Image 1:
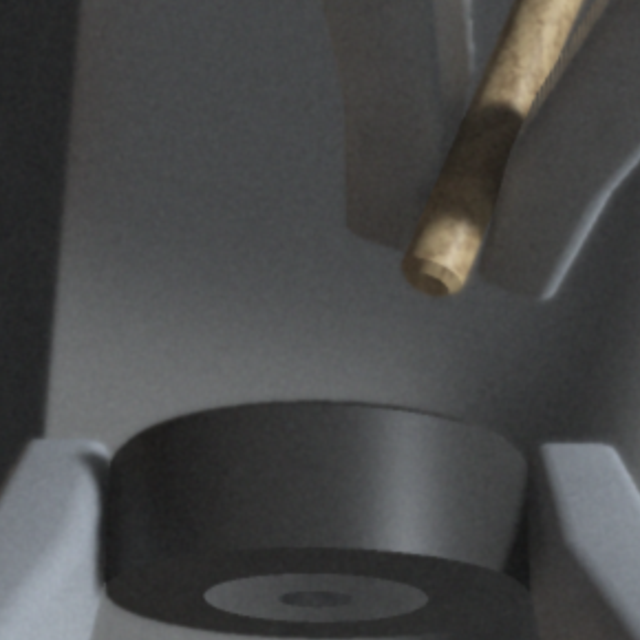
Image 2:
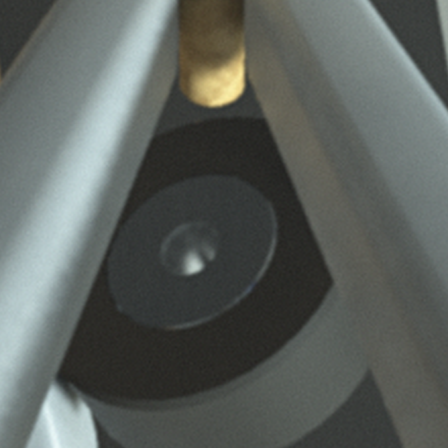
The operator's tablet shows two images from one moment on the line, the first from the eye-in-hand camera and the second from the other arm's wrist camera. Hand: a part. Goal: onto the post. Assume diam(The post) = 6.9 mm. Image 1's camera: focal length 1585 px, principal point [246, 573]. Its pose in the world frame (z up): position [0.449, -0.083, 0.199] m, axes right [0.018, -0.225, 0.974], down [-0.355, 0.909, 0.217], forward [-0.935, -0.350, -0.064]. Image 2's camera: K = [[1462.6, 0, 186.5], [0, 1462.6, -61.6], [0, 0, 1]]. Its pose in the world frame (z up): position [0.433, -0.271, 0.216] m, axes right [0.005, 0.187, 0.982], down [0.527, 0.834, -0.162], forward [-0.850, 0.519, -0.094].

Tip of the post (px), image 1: [427, 284]
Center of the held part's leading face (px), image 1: [317, 466]
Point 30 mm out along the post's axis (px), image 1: [319, 538]
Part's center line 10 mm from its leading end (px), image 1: [316, 563]
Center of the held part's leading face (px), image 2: [189, 247]
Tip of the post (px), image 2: [211, 89]
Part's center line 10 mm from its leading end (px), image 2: [220, 295]
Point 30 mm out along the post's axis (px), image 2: [213, 266]
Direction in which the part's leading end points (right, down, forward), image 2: [-0.38, -0.71, -0.59]
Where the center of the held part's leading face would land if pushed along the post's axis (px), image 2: [186, 104]
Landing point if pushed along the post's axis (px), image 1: [403, 265]
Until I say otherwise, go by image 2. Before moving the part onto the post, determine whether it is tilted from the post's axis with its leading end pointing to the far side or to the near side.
Near side
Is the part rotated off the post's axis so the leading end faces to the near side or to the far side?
Near side
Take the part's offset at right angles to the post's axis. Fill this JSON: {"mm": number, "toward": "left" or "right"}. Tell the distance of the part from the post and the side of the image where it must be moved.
{"mm": 2.8, "toward": "right"}
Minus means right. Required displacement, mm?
-2.8 mm
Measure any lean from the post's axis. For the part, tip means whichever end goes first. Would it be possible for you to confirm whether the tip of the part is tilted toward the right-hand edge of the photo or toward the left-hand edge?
It is tilted toward the left-hand edge.
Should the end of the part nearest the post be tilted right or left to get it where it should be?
right
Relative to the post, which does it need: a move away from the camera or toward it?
away
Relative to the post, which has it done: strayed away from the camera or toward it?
toward
